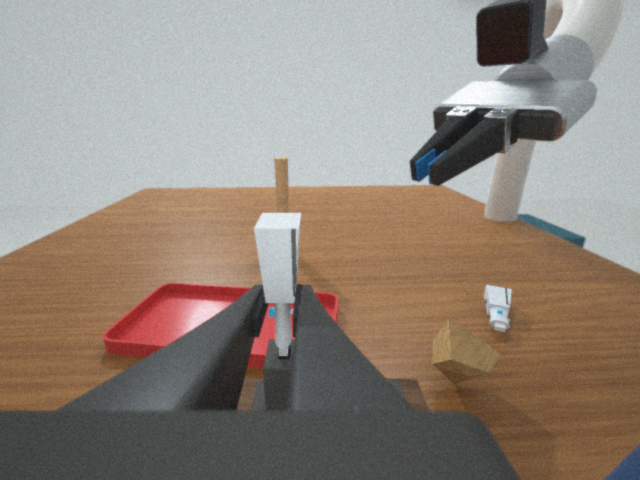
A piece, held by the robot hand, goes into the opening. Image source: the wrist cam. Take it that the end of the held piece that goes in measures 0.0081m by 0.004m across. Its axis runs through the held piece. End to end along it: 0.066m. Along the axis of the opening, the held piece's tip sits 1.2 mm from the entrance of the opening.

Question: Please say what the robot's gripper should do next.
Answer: It's lined up and straight, so slide it straight in.
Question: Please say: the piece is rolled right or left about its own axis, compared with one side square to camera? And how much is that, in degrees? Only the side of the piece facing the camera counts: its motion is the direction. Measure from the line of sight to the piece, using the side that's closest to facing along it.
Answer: 6 degrees left
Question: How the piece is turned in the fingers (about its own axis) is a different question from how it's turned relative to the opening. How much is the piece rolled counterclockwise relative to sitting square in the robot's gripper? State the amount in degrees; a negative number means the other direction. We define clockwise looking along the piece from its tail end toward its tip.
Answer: 0
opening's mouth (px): (284, 352)
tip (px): (284, 350)
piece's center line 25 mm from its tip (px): (282, 306)
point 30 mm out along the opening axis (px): (282, 298)
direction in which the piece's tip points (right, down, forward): [0.00, 0.94, 0.35]
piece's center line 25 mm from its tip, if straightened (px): (282, 306)
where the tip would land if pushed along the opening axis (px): (284, 352)
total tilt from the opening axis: 0 degrees
